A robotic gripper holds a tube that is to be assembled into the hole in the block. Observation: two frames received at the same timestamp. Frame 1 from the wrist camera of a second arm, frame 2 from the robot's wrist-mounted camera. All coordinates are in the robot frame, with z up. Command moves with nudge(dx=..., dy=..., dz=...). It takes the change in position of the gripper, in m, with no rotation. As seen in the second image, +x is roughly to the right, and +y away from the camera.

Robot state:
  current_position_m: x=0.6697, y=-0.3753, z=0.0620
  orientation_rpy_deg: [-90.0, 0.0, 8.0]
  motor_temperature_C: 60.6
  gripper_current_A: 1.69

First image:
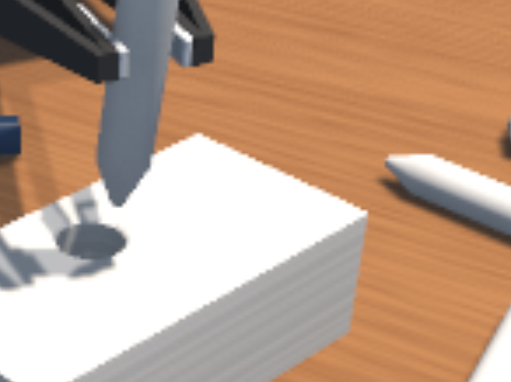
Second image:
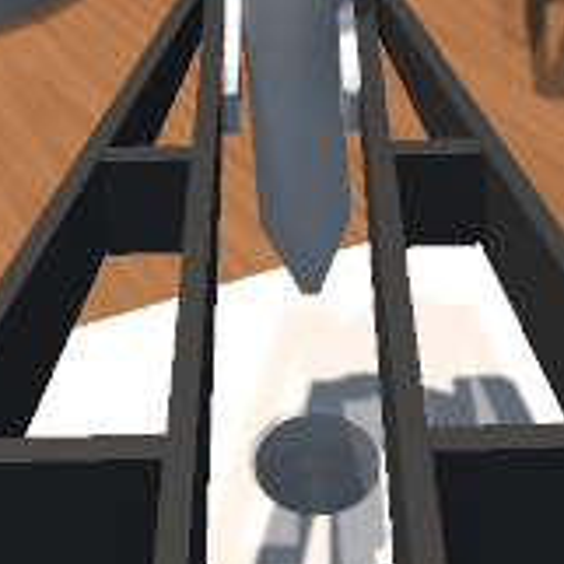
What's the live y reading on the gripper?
-0.3753
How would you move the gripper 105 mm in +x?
nudge(dx=0.1050, dy=0.0000, dz=0.0000)
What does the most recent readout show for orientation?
[-90.0, 0.0, 8.0]
